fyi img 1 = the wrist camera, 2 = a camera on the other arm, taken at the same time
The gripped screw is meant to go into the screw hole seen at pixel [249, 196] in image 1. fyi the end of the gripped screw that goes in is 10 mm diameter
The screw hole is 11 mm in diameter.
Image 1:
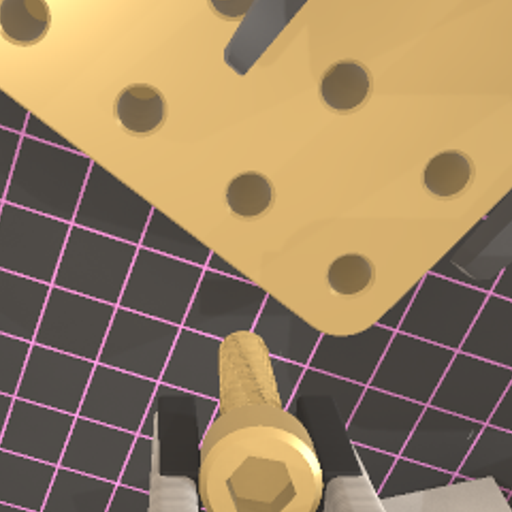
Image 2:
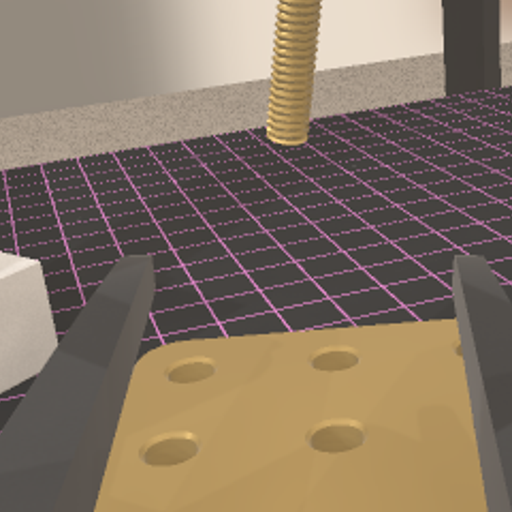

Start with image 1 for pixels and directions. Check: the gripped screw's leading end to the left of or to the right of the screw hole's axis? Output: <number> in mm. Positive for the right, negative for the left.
-8.9
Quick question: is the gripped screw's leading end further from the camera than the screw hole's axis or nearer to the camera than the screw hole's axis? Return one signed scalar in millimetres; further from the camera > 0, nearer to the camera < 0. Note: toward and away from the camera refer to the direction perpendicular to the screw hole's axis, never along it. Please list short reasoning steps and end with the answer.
Image 1: tip at (243, 353), screw hole at (249, 196)
Image 2: tip at (286, 137), screw hole at (334, 358)
Let g be the gap along the axis, d the offset away from image 1's camera, and s the offset to the right in image 1
s ≈ -8.9 mm
In image 1 it looks 29.8 mm out along the axis: 0.32 g + 0.94 d + 0.06 s = 29.8
In image 2 it looks 51.5 mm out along the axis: 0.89 g + 0.29 d - 0.35 s = 51.5
Solving: g = 49.3 mm, d = 15.5 mm
Final answer: 15.5
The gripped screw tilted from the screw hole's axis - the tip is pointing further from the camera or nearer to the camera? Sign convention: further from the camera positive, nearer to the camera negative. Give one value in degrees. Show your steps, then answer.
If it were straight, the gripped screw would be seen about 29° from end-on
It's seen about 15° from end-on
Its back end leans 29 - 15 = 14° nearer to the camera, so its tip points further from the camera
Final answer: 14
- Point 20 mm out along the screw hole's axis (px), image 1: (257, 224)
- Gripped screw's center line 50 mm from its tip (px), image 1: (254, 442)
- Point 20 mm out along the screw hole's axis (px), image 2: (327, 279)
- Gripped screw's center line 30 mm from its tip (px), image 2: (299, 7)
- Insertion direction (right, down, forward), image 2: [0.08, 0.92, 0.39]
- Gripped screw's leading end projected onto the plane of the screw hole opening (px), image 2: (307, 330)
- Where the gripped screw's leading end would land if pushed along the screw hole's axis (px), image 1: (226, 260)
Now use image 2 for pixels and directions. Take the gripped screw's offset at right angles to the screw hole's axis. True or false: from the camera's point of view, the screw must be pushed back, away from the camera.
False
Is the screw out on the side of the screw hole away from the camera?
Yes
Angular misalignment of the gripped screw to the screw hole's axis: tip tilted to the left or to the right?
Left
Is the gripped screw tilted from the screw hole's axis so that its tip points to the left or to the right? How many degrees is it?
Left, 11°
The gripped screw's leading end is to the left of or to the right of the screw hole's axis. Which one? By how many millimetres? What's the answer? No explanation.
Left, 6.0 mm
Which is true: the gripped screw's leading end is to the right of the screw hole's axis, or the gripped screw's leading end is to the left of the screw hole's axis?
Left
